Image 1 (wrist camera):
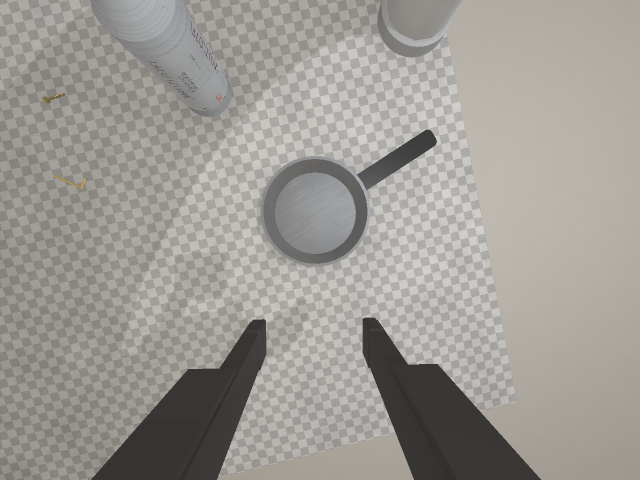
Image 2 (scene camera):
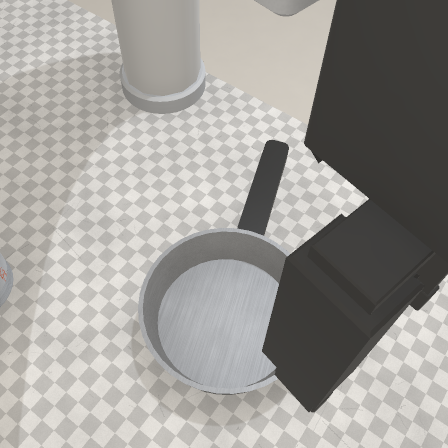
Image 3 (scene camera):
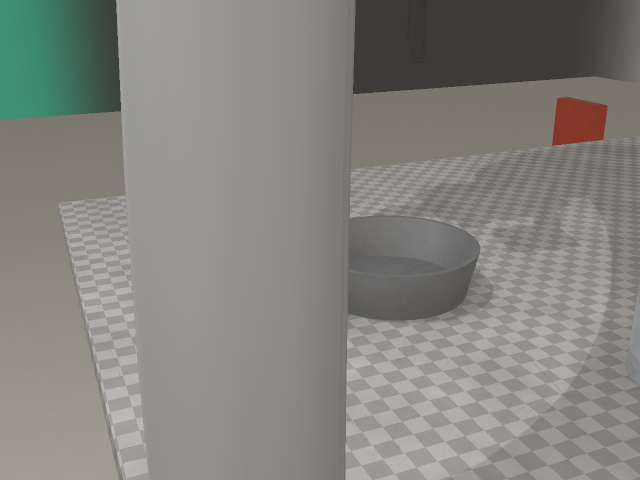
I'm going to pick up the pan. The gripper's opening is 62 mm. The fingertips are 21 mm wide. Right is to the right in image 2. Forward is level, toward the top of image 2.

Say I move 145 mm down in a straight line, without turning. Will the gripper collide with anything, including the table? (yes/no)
no
